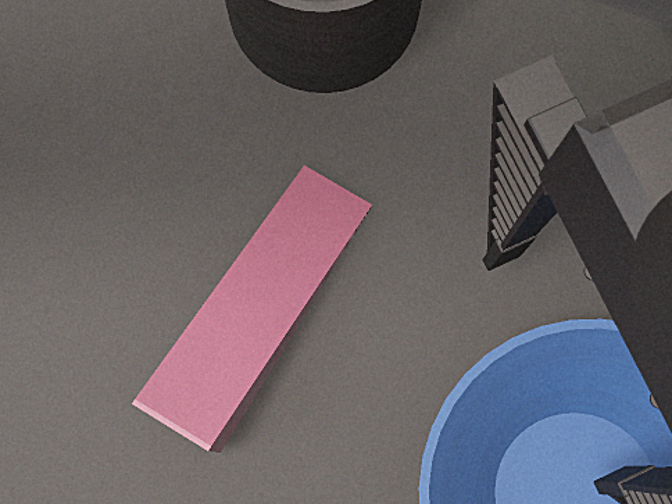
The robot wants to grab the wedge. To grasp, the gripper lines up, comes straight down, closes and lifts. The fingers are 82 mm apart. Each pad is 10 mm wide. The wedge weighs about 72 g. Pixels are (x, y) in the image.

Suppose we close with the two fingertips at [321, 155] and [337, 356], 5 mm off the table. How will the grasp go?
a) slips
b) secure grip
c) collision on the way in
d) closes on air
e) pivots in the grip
a
